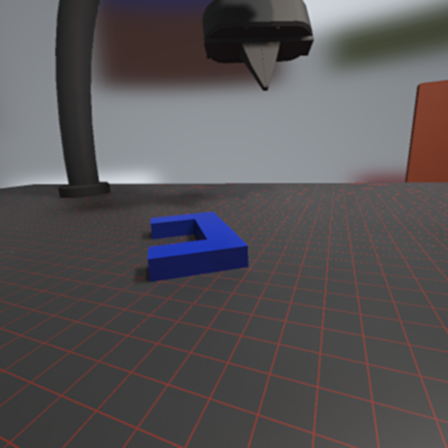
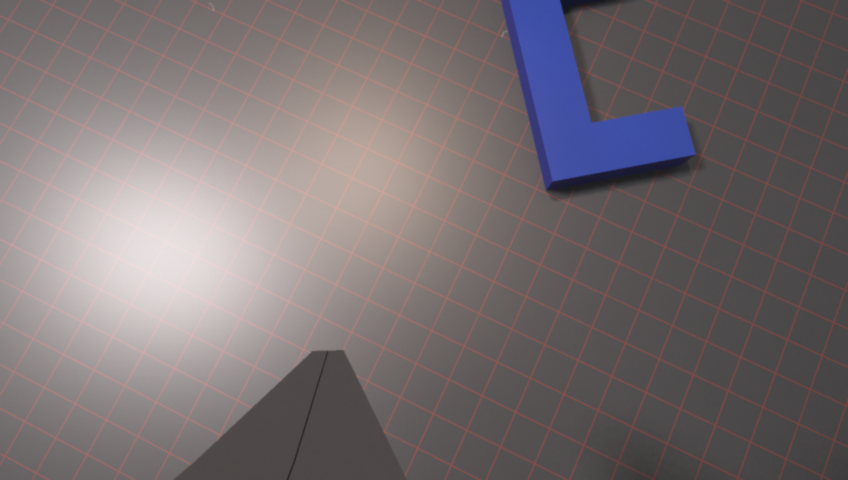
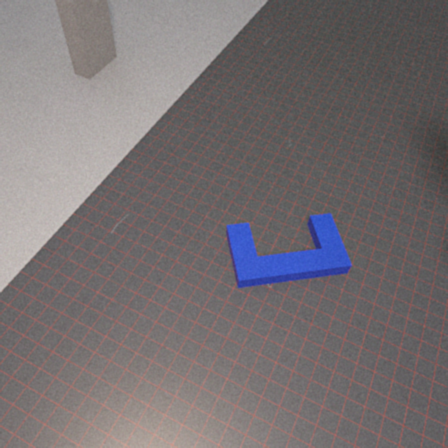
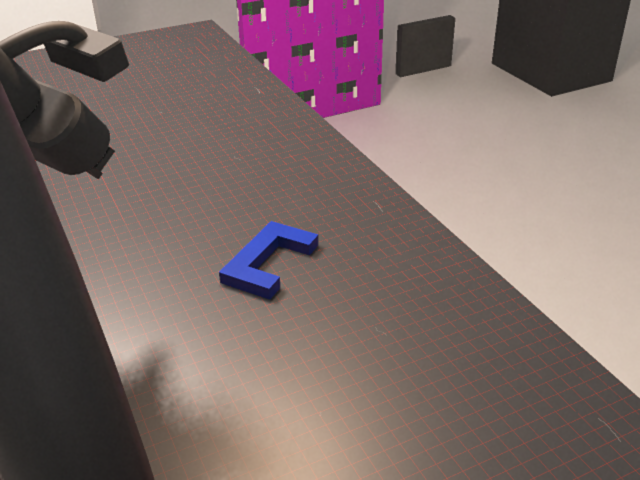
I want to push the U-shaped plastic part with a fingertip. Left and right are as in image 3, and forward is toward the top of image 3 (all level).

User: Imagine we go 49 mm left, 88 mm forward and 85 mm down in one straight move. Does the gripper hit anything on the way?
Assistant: No.
